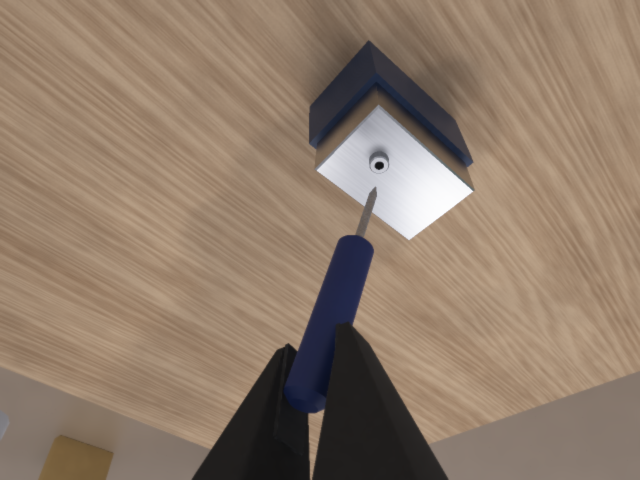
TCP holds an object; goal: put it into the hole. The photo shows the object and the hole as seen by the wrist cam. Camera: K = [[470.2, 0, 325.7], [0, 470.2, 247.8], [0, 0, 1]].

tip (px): [375, 186]
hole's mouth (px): [379, 165]
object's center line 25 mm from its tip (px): [357, 242]
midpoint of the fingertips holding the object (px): [322, 343]
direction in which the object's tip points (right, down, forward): [0.28, -0.73, 0.63]
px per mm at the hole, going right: 2.9
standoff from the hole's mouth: 1.24 cm
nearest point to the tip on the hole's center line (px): [381, 185]
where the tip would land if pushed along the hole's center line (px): [374, 166]
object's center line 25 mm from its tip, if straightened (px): [379, 235]

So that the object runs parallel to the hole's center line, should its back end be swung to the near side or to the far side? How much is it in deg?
near side, 6 degrees

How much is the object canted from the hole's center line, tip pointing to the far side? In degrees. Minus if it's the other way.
-6
